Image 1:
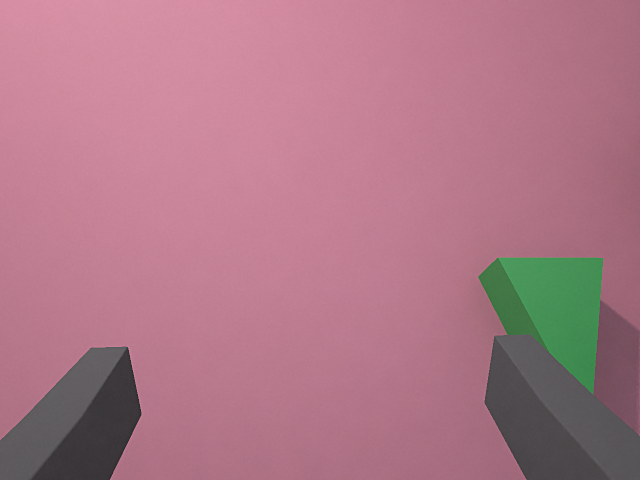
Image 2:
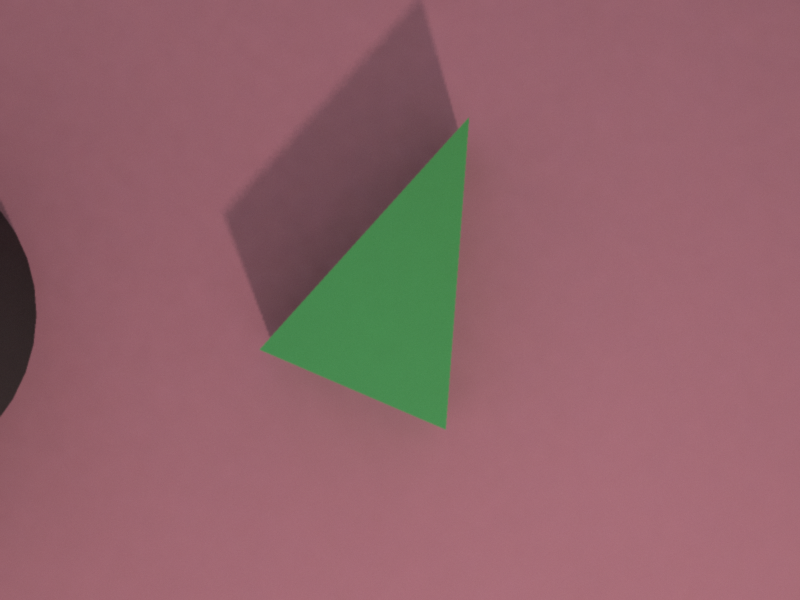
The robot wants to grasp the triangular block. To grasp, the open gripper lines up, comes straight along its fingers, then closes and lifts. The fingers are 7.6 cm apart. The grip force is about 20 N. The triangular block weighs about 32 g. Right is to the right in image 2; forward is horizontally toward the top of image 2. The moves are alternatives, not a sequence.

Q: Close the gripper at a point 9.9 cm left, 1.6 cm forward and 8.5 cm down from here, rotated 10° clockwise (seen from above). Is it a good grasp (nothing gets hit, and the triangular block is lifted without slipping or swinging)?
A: Yes.

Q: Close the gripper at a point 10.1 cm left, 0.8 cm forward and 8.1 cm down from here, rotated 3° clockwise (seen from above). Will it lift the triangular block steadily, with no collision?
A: Yes
